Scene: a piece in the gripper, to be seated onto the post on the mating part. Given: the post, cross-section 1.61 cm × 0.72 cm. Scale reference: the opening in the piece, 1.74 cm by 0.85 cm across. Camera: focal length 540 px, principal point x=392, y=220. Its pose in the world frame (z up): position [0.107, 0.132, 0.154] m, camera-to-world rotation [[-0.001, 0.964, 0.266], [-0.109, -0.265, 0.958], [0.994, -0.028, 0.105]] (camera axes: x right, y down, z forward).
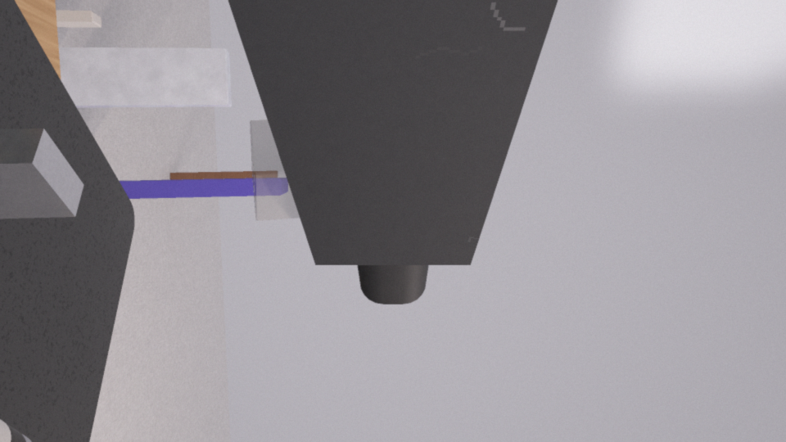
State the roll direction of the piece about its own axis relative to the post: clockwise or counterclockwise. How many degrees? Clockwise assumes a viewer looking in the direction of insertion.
counterclockwise, 7°
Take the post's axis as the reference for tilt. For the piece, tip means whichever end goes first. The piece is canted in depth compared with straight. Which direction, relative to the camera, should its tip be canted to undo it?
Away from the camera
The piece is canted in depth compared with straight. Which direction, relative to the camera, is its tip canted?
Toward the camera
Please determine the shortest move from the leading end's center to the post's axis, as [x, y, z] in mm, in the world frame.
[-2.4, -11.0, 0.0]
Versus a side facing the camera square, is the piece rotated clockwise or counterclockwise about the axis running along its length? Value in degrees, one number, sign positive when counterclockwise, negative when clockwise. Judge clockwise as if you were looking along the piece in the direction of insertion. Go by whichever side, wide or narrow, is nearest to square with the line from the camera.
-30
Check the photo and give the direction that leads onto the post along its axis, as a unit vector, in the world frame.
[0.00, 0.00, -1.00]
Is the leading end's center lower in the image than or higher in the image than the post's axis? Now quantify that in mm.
lower, 0.4 mm
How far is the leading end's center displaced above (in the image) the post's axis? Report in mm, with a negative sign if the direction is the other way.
-0.4
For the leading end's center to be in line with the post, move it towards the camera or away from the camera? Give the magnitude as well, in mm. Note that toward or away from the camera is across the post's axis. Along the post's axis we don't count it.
towards, 11.3 mm
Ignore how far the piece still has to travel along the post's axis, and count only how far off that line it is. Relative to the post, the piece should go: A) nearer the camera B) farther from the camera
A
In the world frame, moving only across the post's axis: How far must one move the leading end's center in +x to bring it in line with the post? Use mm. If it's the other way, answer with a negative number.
-2.4
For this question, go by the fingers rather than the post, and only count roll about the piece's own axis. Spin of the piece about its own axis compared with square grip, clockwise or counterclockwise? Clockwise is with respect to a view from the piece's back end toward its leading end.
counterclockwise
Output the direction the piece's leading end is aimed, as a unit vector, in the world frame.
[0.00, -0.16, -0.99]
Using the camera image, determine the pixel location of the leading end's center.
x=252, y=173
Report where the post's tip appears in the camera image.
x=60, y=175
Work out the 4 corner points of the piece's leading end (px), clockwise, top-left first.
x=249, y=118, x=254, y=174, x=255, y=222, x=252, y=173
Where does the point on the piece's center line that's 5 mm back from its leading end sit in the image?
x=278, y=172
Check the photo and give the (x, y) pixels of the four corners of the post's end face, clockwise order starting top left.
x=43, y=128, x=83, y=184, x=75, y=216, x=32, y=163
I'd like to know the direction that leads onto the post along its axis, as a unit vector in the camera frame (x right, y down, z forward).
[-0.99, 0.03, -0.11]
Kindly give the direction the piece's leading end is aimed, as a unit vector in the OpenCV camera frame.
[-0.96, 0.07, -0.26]
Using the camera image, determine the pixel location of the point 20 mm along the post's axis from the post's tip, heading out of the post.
x=178, y=172
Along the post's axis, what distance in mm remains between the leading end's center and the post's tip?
31.3 mm
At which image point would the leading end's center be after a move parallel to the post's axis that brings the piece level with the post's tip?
x=89, y=176
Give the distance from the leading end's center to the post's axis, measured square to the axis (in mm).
11.3 mm
